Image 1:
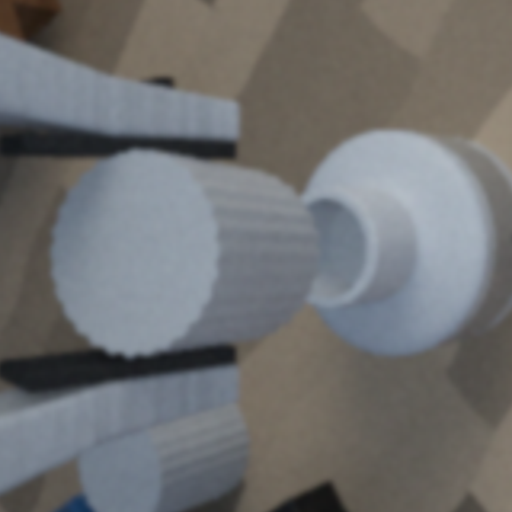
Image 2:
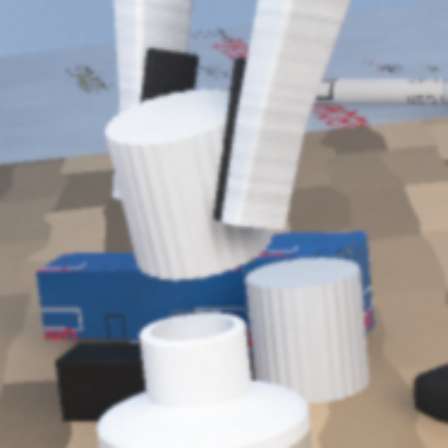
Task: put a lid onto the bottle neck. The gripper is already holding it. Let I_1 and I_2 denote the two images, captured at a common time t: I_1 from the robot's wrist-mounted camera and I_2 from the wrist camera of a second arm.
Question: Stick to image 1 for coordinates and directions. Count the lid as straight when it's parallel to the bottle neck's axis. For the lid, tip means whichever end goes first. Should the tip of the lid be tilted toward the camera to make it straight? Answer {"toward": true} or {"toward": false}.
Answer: {"toward": true}
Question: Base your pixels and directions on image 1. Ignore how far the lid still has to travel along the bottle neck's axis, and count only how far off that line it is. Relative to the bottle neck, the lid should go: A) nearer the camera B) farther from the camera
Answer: A
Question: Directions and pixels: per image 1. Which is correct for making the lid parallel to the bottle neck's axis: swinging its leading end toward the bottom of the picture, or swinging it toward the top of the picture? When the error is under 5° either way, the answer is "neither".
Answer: neither
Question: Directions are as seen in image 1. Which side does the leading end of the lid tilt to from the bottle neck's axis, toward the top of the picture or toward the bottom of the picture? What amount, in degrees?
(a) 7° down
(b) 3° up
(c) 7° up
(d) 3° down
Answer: d
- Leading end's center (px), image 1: (244, 254)
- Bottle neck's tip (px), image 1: (325, 248)
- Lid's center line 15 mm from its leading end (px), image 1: (179, 253)
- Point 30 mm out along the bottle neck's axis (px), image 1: (175, 261)
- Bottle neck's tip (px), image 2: (192, 327)
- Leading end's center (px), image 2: (204, 248)
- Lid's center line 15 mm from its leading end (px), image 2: (185, 167)
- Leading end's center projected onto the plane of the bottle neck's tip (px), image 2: (212, 321)
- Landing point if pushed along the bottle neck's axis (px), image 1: (301, 249)
